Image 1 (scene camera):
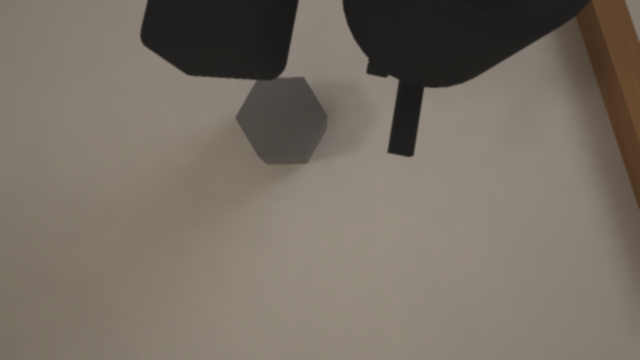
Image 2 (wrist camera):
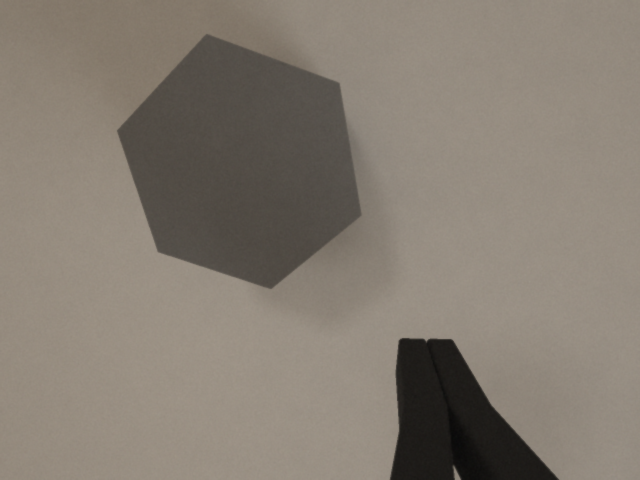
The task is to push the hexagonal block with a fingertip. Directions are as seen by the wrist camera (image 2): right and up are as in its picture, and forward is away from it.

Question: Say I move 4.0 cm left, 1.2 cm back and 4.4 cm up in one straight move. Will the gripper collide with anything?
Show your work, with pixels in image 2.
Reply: Path of the gripper's tip: (423, 357) to (260, 176)
Height above the table: 2.6 cm to 2.6 cm
After 3.4 cm, a finger hits the hexagonal block at (302, 259).
Answer: Yes

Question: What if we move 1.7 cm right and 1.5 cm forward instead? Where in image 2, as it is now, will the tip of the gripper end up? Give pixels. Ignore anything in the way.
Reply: (468, 341)

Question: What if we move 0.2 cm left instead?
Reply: (416, 357)
